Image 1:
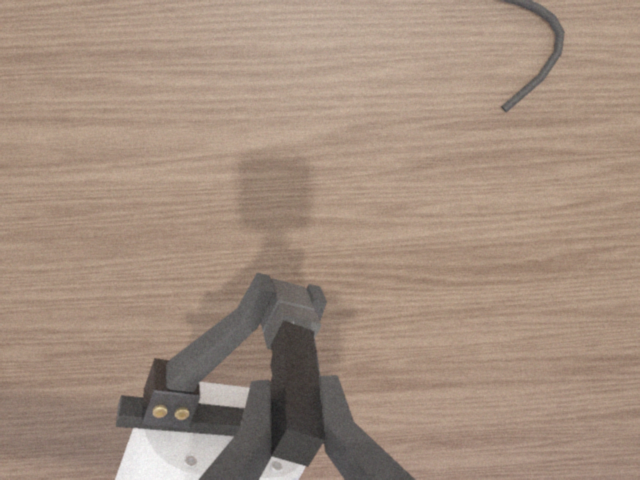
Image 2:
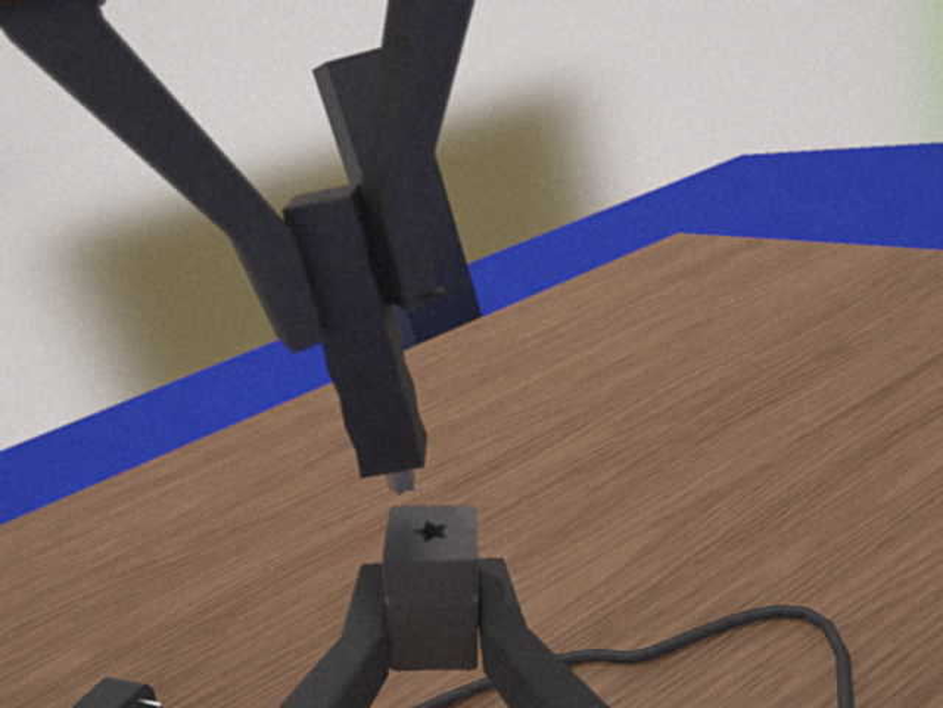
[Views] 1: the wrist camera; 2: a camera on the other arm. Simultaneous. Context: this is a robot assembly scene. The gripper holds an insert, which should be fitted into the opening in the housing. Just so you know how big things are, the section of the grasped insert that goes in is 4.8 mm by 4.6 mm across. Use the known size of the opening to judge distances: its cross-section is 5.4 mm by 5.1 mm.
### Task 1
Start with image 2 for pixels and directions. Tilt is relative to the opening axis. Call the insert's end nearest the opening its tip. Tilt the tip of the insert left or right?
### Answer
Left
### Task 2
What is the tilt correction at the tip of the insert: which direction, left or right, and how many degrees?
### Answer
Left, 11.2°
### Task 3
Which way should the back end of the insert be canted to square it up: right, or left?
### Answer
It should be canted right.
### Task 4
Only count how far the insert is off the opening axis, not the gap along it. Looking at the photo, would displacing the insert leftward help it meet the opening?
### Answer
No
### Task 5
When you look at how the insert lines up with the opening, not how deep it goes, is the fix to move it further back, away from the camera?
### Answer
No
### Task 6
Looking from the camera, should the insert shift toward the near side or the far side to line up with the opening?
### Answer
Near side
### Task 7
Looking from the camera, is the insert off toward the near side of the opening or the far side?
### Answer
Far side
